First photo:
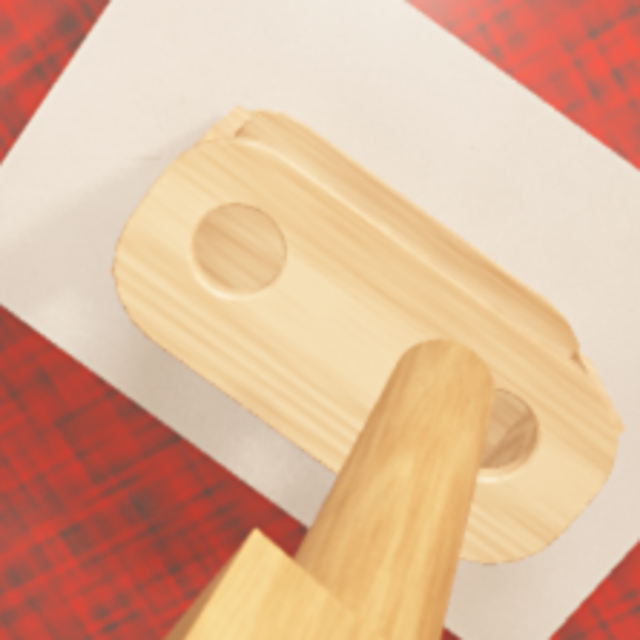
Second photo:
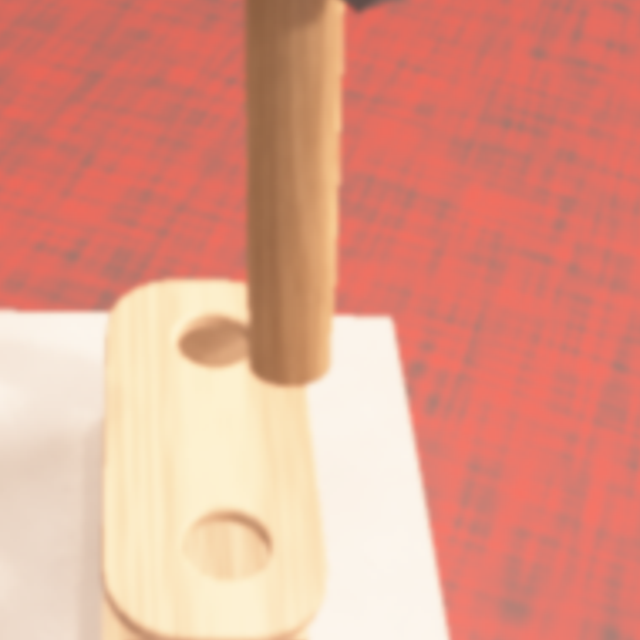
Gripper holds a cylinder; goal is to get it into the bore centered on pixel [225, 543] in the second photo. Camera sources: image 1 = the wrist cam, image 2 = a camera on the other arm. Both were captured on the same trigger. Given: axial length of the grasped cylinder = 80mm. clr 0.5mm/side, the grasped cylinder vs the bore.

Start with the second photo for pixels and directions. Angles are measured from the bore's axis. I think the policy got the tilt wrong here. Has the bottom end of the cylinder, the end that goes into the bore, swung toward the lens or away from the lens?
toward

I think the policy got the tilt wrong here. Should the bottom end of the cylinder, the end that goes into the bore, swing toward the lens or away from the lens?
away

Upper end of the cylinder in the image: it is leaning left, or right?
left

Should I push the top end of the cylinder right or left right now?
Right

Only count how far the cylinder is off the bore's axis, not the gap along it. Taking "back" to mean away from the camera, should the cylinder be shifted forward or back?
forward

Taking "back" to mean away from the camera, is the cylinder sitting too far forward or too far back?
too far back

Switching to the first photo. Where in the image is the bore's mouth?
(489, 435)

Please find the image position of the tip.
(442, 389)

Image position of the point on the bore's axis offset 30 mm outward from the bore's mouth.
(511, 550)

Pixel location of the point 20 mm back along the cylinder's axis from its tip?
(417, 458)

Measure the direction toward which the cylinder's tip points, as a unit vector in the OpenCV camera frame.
[0.29, -0.12, 0.95]

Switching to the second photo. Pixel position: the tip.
(289, 362)

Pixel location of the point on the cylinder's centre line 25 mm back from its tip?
(291, 215)

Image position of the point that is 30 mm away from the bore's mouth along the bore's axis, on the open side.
(240, 407)

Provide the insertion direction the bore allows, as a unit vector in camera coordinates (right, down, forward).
[-0.07, 0.65, 0.75]

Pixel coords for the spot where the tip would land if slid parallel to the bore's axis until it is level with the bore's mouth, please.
(275, 464)

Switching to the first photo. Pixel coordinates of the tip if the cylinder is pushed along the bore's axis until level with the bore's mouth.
(435, 324)
